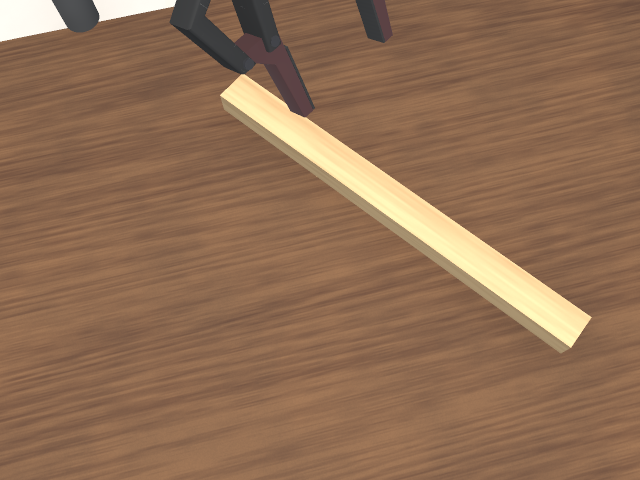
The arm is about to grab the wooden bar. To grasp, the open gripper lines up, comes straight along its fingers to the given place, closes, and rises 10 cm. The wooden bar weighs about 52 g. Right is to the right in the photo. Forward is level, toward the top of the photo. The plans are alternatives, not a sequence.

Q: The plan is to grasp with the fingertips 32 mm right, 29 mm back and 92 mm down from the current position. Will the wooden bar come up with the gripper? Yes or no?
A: Yes

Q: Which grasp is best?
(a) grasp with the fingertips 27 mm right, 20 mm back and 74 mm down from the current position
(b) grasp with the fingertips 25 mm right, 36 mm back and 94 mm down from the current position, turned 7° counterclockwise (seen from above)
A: (b)

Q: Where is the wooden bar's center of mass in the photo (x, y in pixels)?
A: (390, 203)

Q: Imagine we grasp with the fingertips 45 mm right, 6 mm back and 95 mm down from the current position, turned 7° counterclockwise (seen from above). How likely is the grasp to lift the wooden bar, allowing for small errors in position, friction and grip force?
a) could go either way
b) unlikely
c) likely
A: b

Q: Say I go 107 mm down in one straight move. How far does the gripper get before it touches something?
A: About 99 mm

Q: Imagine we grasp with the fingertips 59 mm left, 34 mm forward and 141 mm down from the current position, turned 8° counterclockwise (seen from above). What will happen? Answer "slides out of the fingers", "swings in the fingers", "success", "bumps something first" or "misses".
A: bumps something first

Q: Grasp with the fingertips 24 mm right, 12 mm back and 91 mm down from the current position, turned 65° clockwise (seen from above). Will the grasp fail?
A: Yes

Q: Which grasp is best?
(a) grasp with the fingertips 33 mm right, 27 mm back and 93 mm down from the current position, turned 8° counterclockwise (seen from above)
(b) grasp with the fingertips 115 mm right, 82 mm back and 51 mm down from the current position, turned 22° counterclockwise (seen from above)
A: (a)

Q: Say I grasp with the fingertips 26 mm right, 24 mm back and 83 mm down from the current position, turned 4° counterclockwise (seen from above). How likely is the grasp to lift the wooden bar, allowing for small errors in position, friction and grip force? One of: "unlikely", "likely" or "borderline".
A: borderline
